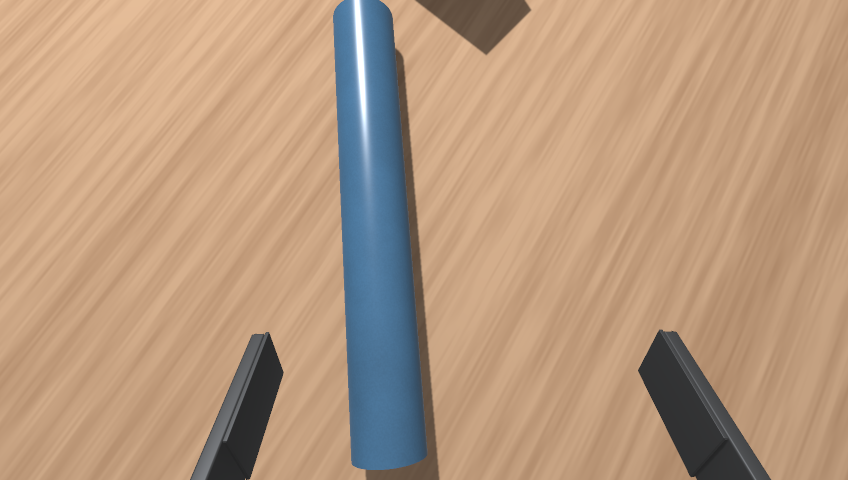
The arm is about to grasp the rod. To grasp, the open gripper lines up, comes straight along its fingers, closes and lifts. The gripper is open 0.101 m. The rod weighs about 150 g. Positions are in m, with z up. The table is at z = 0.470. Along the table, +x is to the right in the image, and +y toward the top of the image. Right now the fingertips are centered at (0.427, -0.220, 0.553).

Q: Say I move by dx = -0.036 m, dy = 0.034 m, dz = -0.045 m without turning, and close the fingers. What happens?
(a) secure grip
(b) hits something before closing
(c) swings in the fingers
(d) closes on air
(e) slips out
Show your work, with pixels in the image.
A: Open fingertips: (234, 260) and (487, 258)
Their height above the table: 0.039 m
Way in: clear.
Between the pads: nothing. They close 0.001 m short of it.
Answer: d

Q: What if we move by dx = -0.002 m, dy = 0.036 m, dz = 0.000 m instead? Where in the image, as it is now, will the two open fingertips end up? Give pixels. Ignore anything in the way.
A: (278, 224) and (623, 222)

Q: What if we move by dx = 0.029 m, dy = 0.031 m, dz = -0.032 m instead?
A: (394, 260) and (668, 258)

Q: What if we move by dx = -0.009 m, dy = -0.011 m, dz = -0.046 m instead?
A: (295, 376) and (562, 375)

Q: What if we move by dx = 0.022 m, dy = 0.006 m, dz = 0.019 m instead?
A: (345, 329) and (783, 326)

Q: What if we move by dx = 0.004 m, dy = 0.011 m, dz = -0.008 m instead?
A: (302, 312) and (640, 310)

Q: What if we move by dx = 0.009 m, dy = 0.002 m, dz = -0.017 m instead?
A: (326, 345) and (646, 343)

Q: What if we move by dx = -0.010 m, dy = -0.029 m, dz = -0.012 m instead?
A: (248, 454) and (601, 452)
